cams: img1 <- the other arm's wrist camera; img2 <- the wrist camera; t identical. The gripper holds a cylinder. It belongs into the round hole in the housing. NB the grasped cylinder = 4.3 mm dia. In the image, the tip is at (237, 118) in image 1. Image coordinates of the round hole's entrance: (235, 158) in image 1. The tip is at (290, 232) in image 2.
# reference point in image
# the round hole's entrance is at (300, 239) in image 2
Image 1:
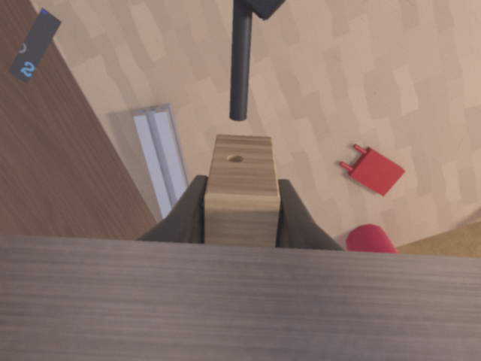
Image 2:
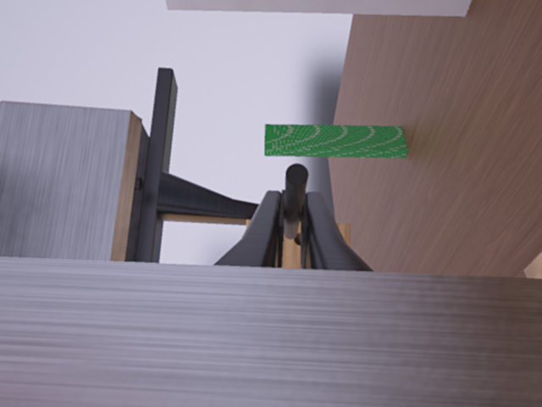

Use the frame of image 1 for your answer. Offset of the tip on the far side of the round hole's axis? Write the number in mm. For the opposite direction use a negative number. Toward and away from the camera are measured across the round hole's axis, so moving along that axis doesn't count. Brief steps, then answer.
Tip at (237, 118), round hole at (235, 158)
Gap along the axis ≈ 12.7 mm
Pushed straight in, it lands at (235, 164)
Its miss has a component of 5.9 px toward the camera
Scale that way ≈ 1.67 px/mm
Offset = 5.9 / 1.67 = 3.5 mm
=> -3.5
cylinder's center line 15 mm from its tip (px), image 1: (240, 55)
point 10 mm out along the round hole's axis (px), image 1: (236, 123)
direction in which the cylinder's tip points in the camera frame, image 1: [-0.05, 0.87, 0.48]
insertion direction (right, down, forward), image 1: [-0.04, 0.87, 0.49]
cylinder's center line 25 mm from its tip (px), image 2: (292, 215)
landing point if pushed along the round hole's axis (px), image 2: (290, 239)
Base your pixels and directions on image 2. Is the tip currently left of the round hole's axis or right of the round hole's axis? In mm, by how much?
3.5 mm left
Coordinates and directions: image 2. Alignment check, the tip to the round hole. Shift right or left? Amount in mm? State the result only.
3.5 mm right
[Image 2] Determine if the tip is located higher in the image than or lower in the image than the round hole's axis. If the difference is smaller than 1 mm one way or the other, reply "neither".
neither
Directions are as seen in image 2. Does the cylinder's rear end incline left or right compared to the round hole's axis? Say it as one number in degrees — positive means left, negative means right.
0
